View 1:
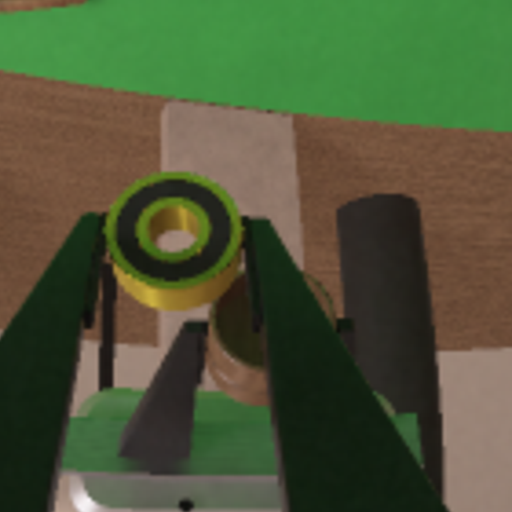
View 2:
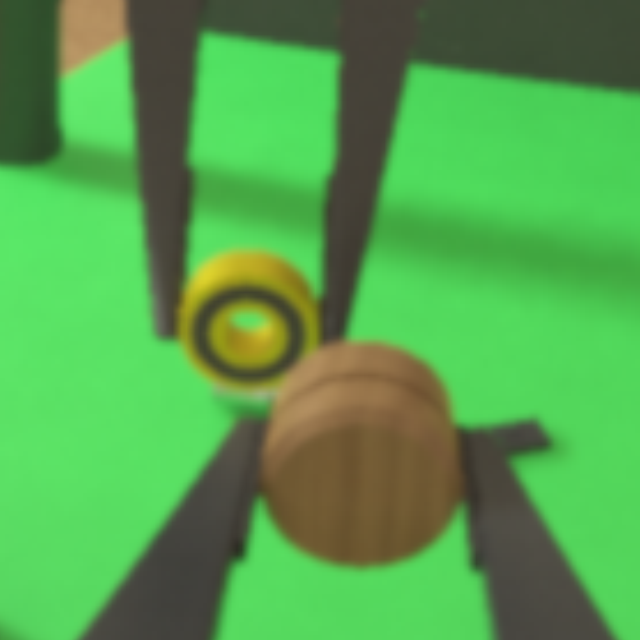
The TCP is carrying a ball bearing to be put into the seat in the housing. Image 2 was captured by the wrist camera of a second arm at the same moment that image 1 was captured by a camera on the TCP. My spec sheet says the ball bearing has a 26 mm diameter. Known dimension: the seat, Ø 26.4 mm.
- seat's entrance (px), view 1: x=273, y=316
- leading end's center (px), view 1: x=176, y=252
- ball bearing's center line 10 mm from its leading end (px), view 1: x=173, y=231
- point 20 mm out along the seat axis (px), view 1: x=282, y=277
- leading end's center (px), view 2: x=248, y=335
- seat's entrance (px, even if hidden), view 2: x=363, y=418
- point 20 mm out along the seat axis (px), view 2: x=365, y=365
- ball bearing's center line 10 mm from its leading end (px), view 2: x=250, y=310
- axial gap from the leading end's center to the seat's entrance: 31.0 mm
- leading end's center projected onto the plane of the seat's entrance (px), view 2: x=227, y=411
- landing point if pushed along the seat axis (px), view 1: x=174, y=315
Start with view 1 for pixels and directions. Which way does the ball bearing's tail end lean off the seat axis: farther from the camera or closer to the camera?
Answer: closer
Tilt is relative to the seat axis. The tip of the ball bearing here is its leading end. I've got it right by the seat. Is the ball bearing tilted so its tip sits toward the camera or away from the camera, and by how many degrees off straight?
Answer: Tip away from the camera, 5°
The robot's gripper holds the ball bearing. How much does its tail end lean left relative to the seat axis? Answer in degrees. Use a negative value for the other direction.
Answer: 3
